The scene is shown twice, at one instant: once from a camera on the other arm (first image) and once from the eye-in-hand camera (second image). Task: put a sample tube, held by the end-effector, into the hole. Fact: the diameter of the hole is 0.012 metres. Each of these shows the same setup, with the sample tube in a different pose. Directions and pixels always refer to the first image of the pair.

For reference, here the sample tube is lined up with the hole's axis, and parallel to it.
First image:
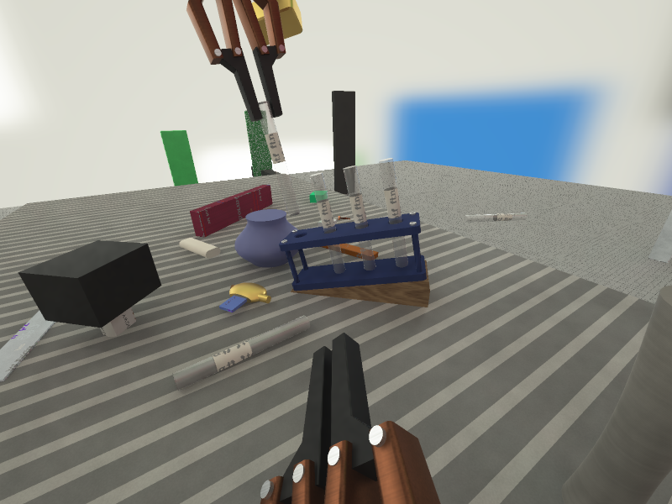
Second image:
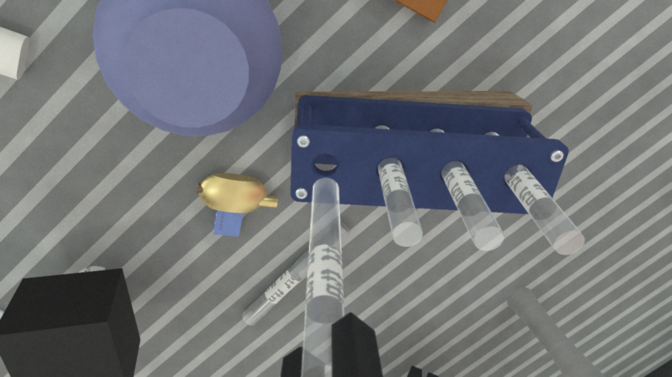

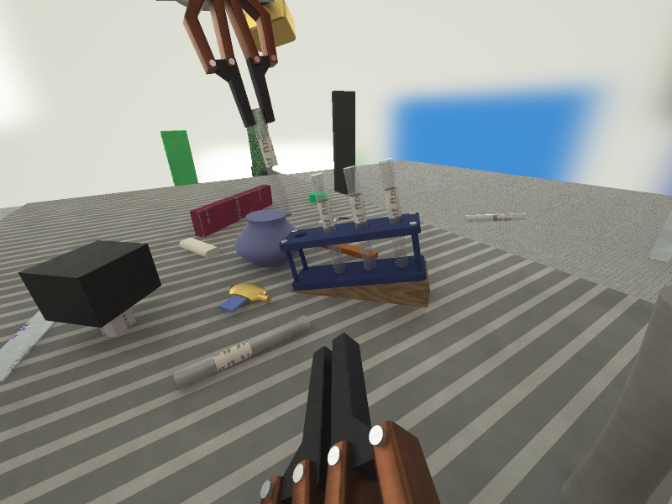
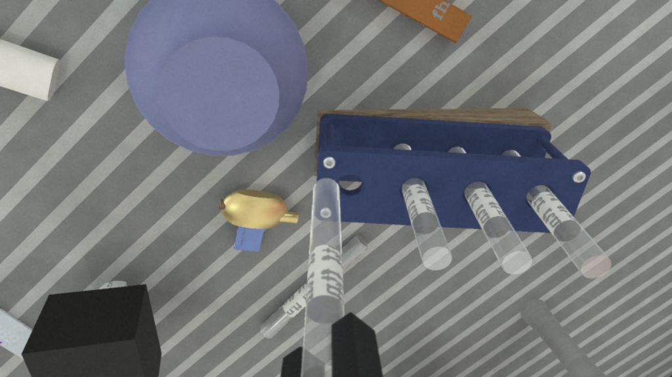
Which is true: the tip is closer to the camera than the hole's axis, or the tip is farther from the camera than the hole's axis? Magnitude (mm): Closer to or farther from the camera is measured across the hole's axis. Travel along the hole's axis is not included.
13.3 mm farther

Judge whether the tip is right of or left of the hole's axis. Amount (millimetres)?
7.2 mm left

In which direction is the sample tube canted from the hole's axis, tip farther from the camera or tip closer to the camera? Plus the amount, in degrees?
0°
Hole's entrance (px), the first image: (300, 235)

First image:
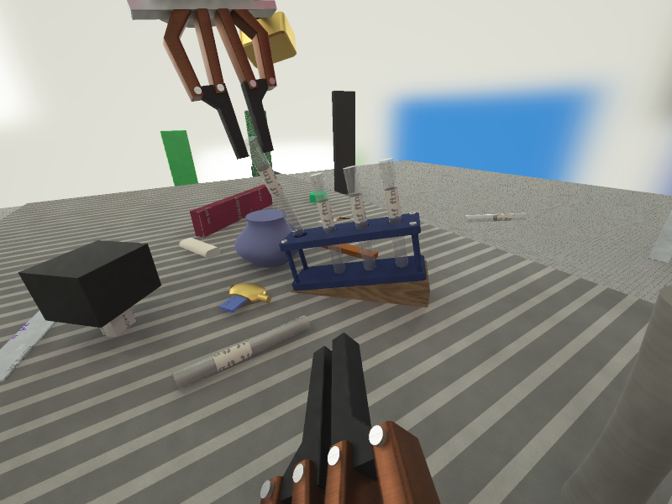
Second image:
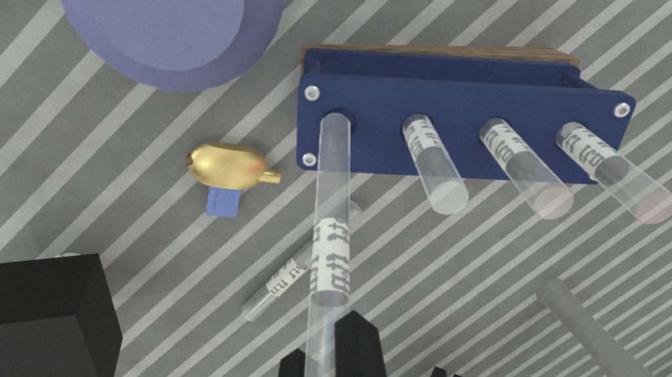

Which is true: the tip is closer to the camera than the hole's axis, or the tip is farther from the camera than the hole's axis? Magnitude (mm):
2.0 mm farther

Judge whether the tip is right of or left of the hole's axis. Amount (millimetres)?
0.9 mm left

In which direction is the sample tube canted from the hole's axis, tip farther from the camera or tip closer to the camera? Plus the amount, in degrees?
20° farther
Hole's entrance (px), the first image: (300, 235)

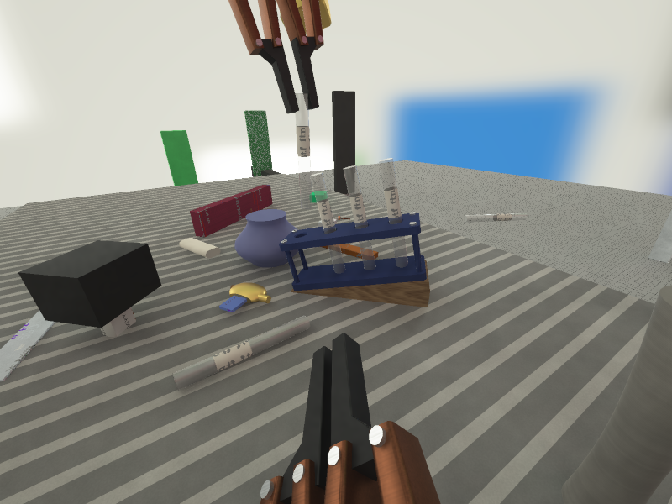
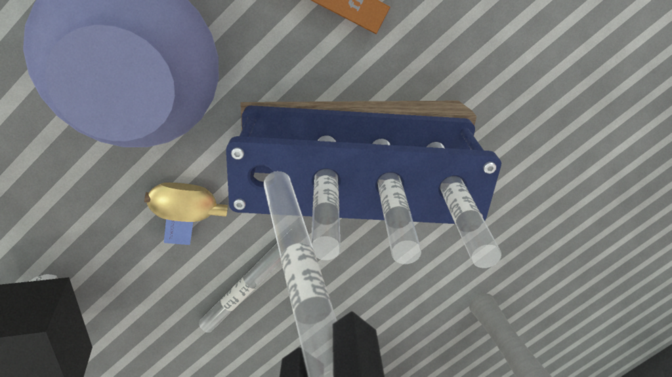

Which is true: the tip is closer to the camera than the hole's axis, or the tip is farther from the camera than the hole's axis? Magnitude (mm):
6.4 mm farther

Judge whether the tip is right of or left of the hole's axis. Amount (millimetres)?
13.0 mm right

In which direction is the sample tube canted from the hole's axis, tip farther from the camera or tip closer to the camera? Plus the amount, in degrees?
8° farther
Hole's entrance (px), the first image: (300, 235)

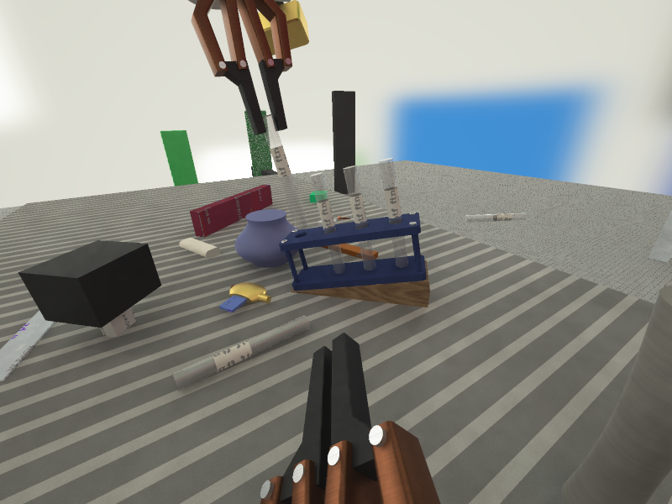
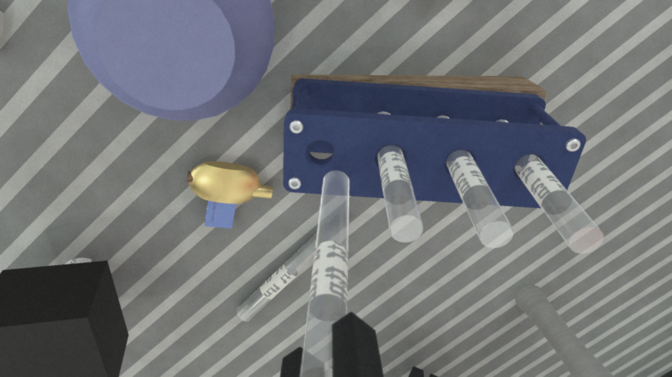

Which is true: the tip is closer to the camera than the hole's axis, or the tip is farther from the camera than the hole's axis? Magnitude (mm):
9.9 mm closer

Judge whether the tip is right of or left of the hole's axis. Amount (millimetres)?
3.5 mm right

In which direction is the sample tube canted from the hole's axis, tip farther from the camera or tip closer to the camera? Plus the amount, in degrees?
1° farther
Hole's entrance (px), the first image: (300, 235)

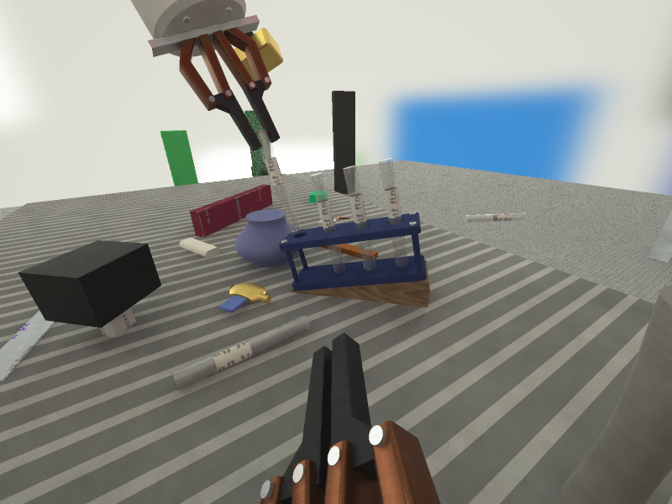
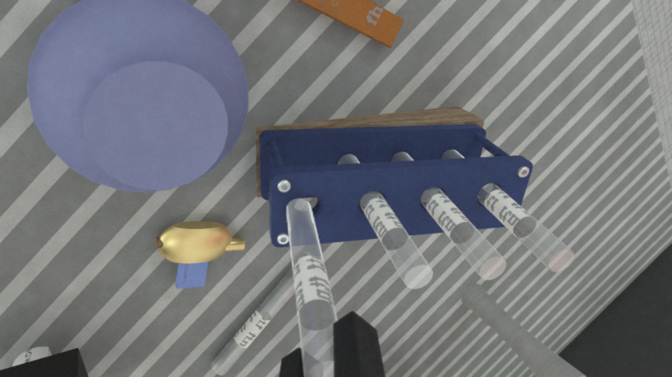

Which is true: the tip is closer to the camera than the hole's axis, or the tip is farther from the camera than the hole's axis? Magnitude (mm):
3.3 mm farther

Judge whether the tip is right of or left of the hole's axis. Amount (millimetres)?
3.7 mm left

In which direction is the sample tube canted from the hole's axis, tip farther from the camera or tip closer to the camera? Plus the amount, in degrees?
8° closer
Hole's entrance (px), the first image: (300, 235)
